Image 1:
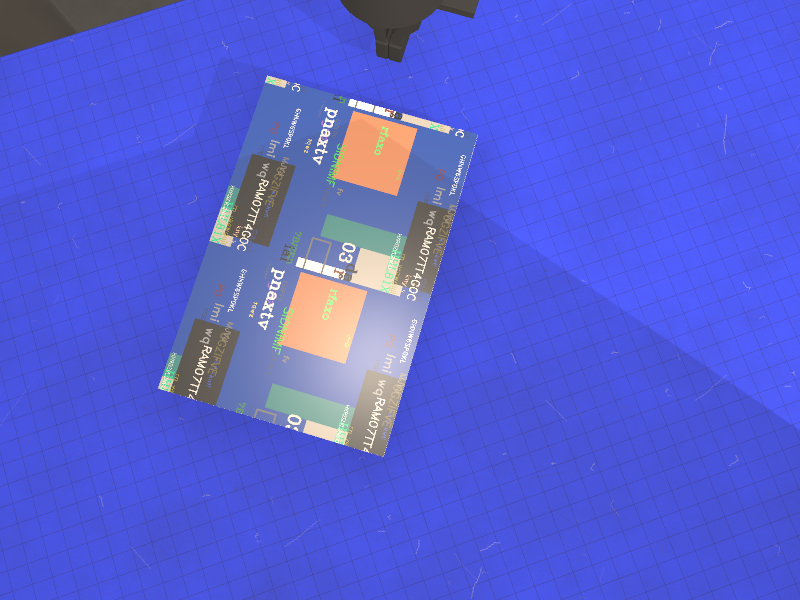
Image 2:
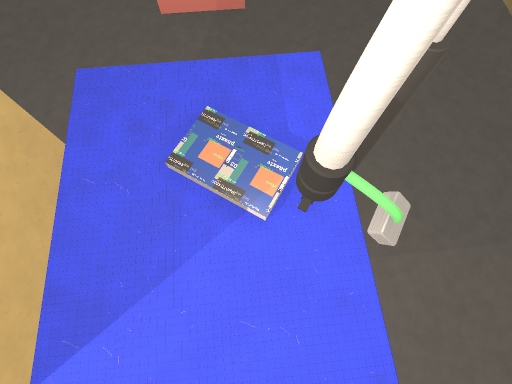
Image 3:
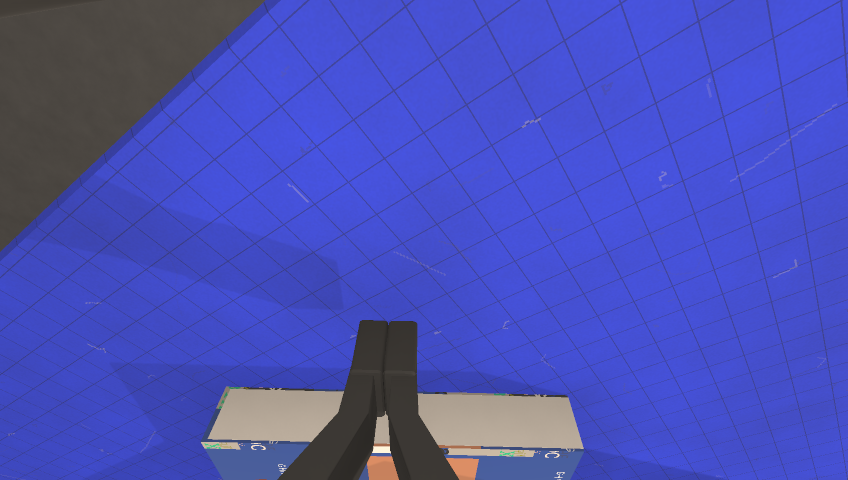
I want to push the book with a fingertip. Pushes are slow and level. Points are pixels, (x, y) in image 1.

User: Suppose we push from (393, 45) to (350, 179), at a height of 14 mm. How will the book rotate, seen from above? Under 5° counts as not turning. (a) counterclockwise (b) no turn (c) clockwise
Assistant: b
